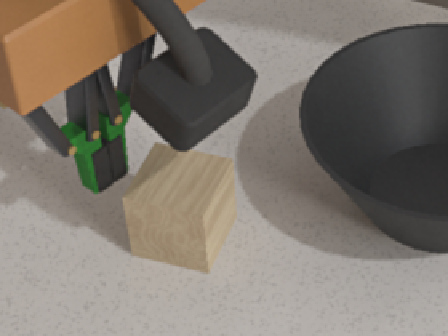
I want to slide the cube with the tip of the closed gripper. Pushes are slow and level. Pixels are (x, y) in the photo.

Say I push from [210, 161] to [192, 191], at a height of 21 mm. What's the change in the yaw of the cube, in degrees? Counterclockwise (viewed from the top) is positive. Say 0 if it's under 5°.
0
